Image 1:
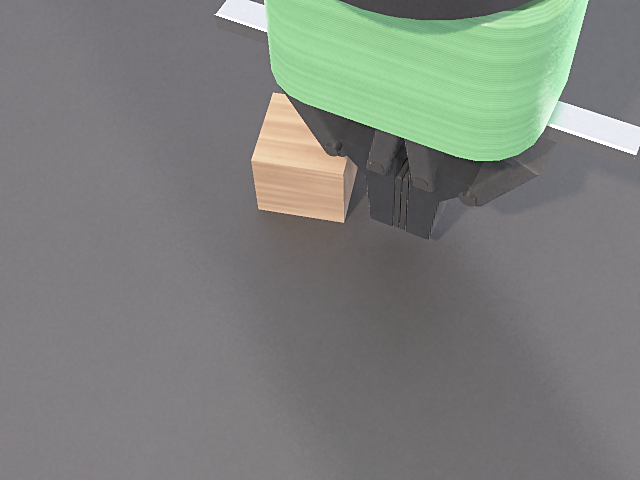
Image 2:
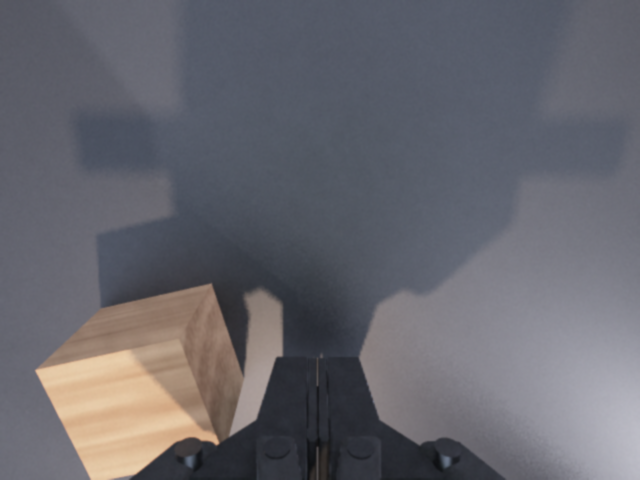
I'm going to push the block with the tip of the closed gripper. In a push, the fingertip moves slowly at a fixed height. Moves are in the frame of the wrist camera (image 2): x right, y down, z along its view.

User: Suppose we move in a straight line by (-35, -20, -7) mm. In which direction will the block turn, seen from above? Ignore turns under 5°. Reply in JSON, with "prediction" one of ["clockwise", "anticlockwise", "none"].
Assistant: {"prediction": "anticlockwise"}
